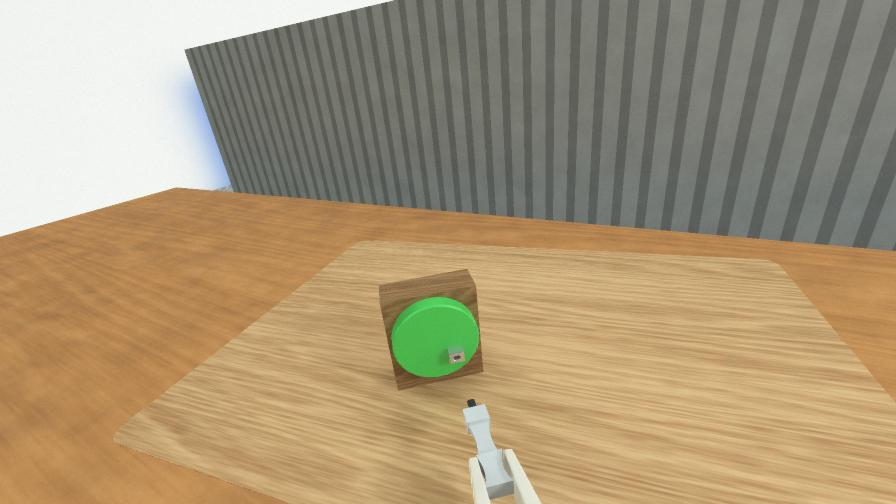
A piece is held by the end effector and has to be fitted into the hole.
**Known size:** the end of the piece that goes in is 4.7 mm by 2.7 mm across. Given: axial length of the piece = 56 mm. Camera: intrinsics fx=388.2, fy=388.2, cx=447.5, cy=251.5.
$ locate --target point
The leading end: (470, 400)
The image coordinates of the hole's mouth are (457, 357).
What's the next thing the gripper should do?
It's lined up and straight, so slide it straight in.
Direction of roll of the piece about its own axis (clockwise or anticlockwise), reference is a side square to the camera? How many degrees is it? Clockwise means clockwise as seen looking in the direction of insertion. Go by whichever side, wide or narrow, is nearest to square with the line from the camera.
Hard to tell from this view: somewhere between 14 degrees clockwise and 30 degrees anticlockwise. I'd look again from closer, or from another side.
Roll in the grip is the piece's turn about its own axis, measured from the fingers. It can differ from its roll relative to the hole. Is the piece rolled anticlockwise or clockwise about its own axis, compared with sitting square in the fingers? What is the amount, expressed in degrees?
Hard to tell from this view: somewhere between 18 degrees clockwise and 26 degrees anticlockwise. A closer look or another angle would help.
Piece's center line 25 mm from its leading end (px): (482, 435)
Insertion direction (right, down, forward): [-0.19, -0.40, 0.90]
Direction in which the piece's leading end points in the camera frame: [-0.19, -0.40, 0.90]
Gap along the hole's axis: 39.6 mm
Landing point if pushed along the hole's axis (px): (456, 358)
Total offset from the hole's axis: 0.2 mm
